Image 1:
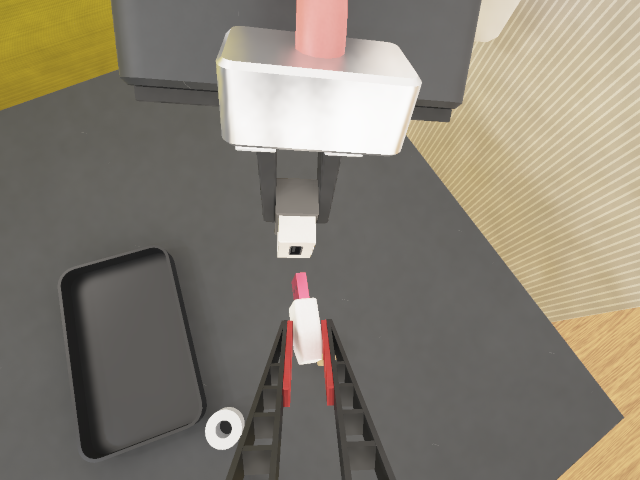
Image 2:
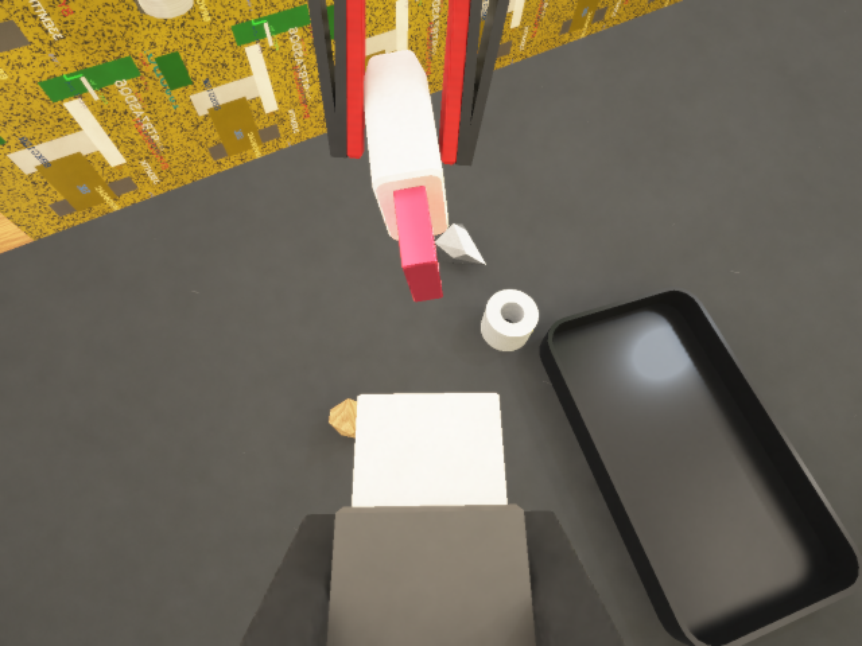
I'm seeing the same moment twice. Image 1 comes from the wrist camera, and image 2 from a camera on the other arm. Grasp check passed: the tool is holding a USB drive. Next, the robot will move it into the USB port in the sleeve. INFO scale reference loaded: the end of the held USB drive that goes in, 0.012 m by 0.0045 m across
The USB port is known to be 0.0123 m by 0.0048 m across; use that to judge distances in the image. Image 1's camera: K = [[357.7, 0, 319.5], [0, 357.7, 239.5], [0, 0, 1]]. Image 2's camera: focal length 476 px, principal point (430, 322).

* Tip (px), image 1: (298, 277)
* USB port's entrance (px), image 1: (295, 250)
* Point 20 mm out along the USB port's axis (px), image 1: (295, 291)
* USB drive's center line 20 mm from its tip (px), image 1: (304, 321)
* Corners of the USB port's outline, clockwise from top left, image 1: (291, 246), (301, 246), (299, 254), (289, 254)
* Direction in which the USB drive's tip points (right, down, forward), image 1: [-0.15, -0.91, 0.40]
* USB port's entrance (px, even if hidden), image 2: (428, 417)
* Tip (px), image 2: (424, 284)
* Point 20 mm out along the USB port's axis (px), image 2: (427, 296)
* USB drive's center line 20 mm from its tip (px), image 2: (408, 166)
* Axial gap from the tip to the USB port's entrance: 16.0 mm
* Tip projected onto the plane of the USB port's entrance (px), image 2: (425, 395)
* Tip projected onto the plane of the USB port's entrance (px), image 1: (298, 243)

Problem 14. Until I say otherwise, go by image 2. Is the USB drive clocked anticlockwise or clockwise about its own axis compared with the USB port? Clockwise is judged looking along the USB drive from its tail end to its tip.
Clockwise

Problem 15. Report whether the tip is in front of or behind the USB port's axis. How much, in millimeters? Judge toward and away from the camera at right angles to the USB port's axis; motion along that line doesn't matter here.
11.0 mm in front

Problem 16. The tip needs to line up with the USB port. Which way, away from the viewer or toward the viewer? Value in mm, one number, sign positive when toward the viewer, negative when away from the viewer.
-11.0

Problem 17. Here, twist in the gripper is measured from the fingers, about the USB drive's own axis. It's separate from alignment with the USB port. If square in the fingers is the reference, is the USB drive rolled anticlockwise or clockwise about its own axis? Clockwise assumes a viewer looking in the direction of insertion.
Clockwise

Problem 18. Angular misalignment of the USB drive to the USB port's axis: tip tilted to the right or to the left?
Right

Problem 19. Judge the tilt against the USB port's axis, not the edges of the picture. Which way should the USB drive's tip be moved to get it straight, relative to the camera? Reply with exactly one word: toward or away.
toward
